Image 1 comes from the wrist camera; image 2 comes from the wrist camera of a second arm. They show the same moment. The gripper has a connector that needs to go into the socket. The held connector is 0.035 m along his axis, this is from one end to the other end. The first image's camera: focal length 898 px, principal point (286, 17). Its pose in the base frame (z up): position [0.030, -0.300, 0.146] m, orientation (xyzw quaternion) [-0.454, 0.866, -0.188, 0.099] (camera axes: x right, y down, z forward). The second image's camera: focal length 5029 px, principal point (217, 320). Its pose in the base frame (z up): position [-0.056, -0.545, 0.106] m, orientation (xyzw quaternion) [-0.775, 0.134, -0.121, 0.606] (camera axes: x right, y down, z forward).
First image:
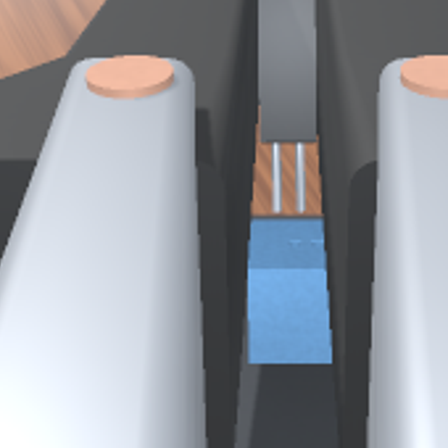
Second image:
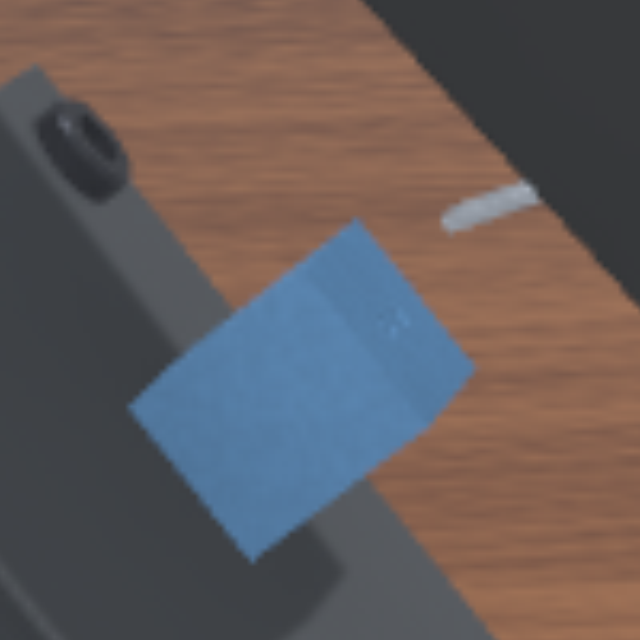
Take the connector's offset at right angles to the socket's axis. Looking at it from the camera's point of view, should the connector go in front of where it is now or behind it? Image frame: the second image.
front
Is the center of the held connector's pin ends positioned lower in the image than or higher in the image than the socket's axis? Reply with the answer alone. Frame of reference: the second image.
higher
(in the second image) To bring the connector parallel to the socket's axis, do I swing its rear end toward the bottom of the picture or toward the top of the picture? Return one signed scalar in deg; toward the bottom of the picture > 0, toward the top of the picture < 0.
-17.5
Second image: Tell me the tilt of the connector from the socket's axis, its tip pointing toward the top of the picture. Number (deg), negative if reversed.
17.5
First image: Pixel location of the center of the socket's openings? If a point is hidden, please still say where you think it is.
(306, 243)
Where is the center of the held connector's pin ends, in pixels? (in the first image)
(288, 210)
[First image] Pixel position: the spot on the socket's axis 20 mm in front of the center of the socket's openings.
(307, 75)
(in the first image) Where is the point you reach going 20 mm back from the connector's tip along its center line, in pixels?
(286, 24)
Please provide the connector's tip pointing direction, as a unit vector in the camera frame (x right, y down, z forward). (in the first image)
[0.01, 1.00, -0.01]
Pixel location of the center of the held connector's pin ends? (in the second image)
(450, 220)
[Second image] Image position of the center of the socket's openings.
(391, 320)
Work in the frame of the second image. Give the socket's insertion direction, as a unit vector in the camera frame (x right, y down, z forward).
[-0.74, 0.58, 0.33]
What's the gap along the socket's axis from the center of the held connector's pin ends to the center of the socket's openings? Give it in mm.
5 mm
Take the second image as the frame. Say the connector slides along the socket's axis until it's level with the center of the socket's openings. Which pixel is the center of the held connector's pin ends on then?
(373, 279)
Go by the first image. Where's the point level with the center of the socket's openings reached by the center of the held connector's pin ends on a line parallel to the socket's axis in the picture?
(288, 253)
